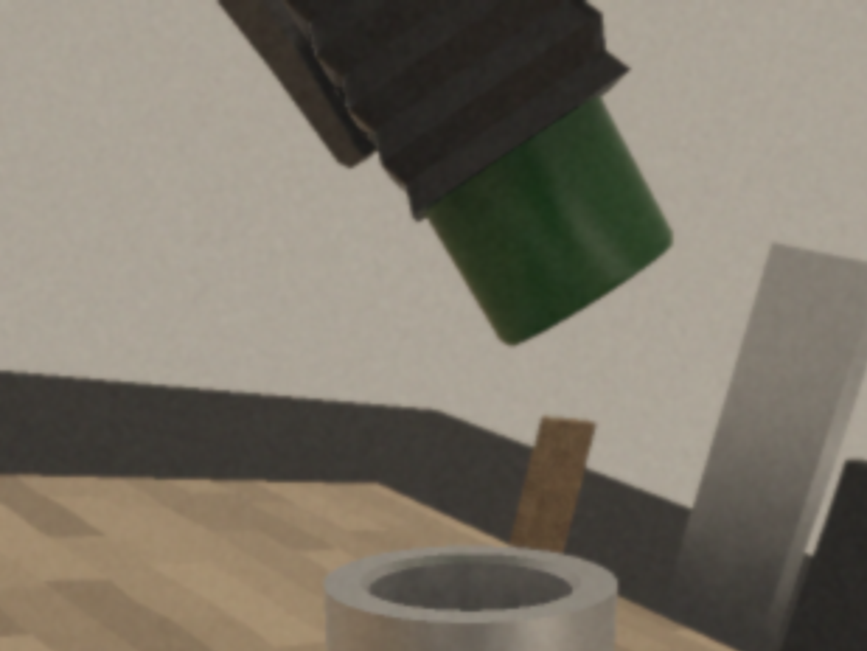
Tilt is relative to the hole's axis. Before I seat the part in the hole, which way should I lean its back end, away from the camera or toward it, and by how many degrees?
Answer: Away from the camera, by 3 degrees.
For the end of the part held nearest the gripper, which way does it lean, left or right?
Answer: left
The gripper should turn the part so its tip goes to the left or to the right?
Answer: So the tip goes to the left.
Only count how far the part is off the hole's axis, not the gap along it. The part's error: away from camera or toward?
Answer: Away from the camera.
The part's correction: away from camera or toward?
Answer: Toward the camera.
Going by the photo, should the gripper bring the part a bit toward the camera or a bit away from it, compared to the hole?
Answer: A bit toward the camera, 10.0 mm.
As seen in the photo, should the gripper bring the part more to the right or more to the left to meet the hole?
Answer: It should bring it more to the left.
